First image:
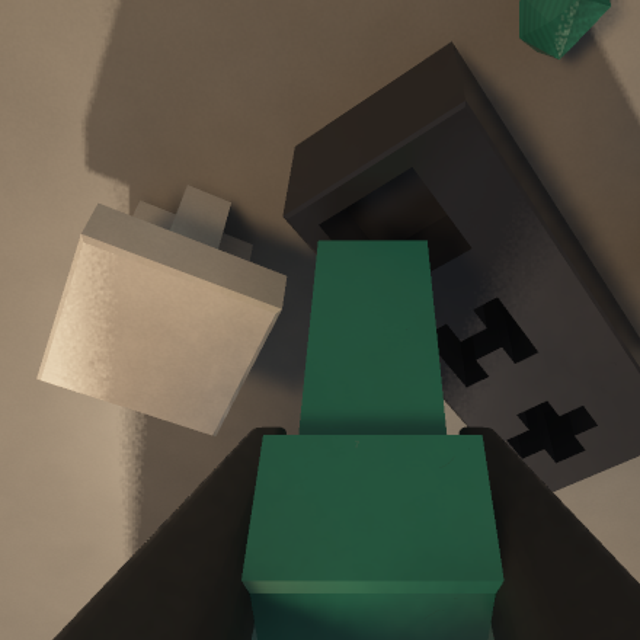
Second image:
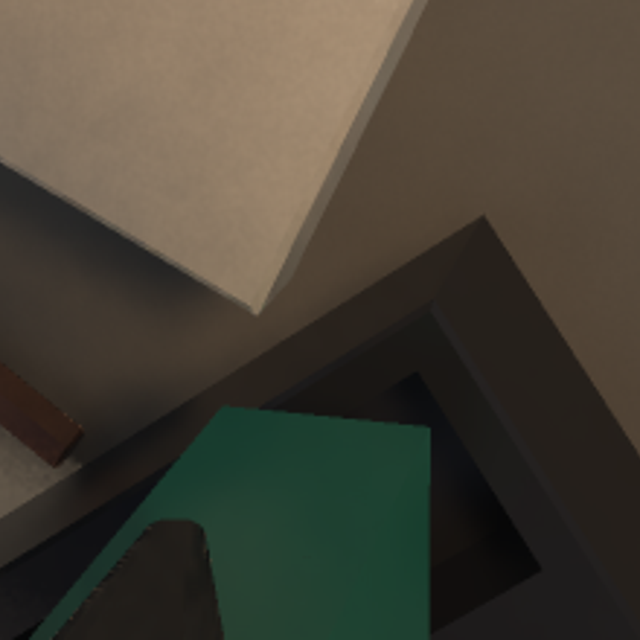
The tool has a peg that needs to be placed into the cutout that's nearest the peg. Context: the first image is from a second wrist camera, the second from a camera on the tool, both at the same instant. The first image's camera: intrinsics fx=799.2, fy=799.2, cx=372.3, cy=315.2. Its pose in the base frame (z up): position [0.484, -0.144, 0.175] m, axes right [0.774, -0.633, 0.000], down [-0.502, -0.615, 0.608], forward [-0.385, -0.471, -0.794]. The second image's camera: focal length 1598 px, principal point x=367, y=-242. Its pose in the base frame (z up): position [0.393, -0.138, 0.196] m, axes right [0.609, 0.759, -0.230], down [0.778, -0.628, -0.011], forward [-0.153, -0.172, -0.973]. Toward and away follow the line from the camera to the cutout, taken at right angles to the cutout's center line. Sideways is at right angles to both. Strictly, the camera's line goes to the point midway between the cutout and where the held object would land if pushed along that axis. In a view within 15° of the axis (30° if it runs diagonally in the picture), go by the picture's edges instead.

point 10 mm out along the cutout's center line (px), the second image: x=366, y=568
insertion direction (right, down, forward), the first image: [0.00, -0.61, 0.79]
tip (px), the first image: x=372, y=285
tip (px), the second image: x=323, y=524
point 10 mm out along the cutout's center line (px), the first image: x=397, y=263

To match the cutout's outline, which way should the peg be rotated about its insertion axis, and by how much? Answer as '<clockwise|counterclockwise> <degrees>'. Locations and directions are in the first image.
counterclockwise 35

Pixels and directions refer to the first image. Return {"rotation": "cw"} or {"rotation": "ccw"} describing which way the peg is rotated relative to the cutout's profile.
{"rotation": "cw"}
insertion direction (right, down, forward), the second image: [0.23, 0.01, 0.97]
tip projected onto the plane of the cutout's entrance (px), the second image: x=353, y=472
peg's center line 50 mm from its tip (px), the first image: x=372, y=473
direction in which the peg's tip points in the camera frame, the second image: [0.23, 0.01, 0.97]
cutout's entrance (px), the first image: x=396, y=236

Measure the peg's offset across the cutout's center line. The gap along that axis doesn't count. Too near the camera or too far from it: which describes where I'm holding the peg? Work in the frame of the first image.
Too far from it.

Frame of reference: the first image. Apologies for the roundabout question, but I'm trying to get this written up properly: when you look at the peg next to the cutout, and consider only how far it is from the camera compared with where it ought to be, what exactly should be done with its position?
Move it closer to the camera
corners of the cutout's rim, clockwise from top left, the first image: x=318, y=224, x=412, y=166, x=472, y=248, x=381, y=299

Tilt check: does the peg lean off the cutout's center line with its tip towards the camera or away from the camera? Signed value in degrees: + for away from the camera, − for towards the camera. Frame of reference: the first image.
0
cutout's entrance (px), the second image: x=388, y=523
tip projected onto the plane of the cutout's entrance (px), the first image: x=372, y=252

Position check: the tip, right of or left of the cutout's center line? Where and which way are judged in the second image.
left

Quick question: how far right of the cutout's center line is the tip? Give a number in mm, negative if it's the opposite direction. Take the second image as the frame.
-5.7

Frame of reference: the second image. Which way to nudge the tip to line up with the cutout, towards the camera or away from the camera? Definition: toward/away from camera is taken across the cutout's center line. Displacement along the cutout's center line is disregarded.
away

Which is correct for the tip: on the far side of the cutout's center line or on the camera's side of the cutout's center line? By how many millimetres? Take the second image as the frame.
camera's side, 2.7 mm
